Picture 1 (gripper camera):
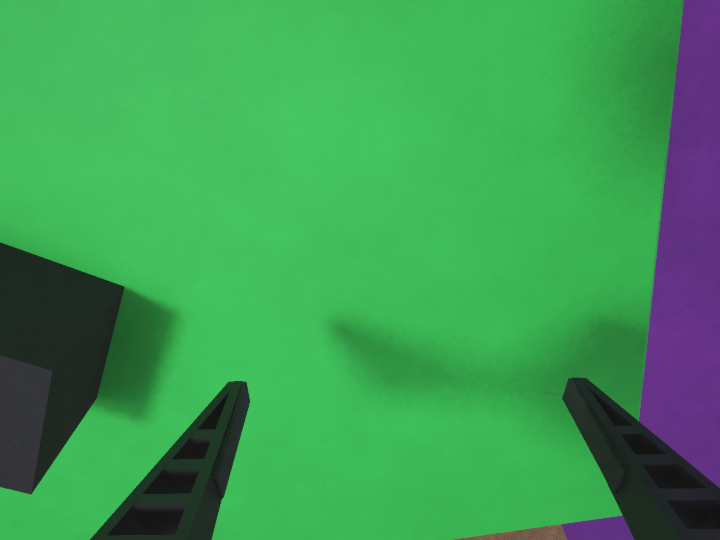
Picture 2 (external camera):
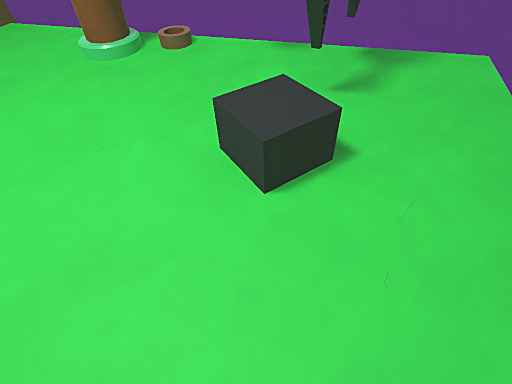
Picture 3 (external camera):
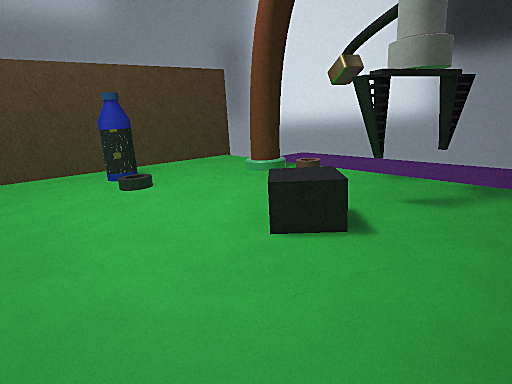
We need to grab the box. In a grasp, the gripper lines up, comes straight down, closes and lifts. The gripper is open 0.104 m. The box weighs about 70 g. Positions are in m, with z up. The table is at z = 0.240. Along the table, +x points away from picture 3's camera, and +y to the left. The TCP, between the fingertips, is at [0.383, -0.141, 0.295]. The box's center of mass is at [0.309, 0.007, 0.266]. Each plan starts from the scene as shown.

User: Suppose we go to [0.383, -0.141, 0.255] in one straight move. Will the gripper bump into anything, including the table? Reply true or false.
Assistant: false

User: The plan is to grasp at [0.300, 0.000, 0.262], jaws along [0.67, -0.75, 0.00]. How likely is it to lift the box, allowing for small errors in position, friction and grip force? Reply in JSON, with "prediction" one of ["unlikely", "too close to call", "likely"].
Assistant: {"prediction": "unlikely"}

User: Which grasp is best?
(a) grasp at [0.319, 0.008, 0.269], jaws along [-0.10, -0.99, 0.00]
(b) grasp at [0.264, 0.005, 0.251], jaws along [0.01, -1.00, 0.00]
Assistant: (a)

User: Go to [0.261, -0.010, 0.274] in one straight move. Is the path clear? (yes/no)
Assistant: no

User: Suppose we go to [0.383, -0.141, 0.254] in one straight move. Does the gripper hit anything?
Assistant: No

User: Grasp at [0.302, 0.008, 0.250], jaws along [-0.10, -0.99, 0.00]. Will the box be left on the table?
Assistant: No
